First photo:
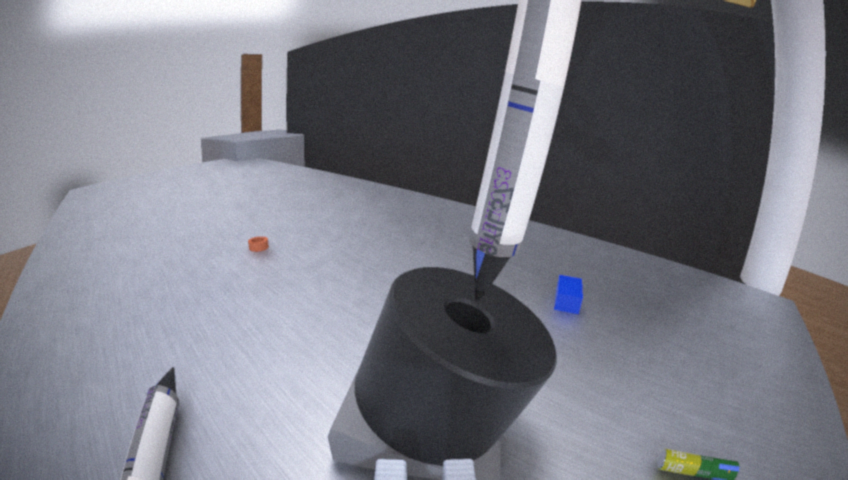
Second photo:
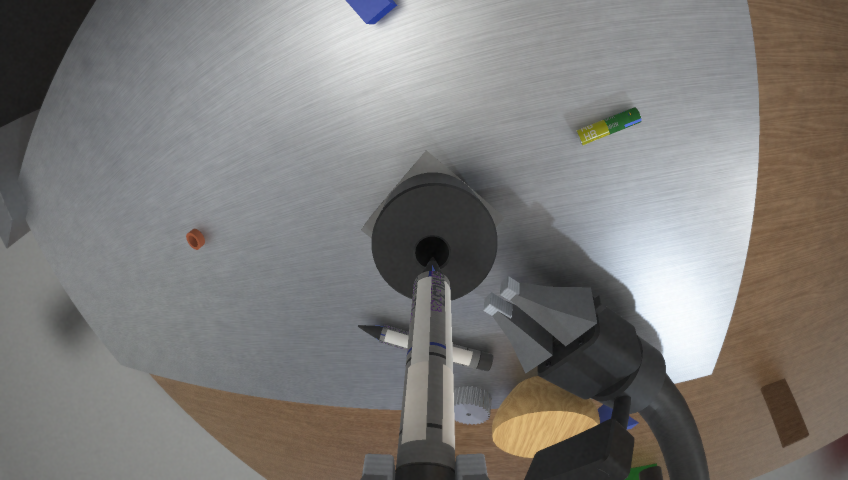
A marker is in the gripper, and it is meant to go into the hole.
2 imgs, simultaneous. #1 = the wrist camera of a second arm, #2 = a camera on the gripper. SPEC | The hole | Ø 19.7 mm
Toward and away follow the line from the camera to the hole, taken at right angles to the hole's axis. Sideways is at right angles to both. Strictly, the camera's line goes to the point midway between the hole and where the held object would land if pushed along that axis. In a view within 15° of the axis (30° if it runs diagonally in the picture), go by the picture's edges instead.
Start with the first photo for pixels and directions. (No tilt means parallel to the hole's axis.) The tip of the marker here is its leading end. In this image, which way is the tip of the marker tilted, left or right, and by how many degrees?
Right, 9 degrees
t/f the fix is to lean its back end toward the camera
false
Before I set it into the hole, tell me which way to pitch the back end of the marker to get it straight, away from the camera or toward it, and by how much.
Away from the camera by 9°
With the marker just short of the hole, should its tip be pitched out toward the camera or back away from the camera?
Out toward the camera
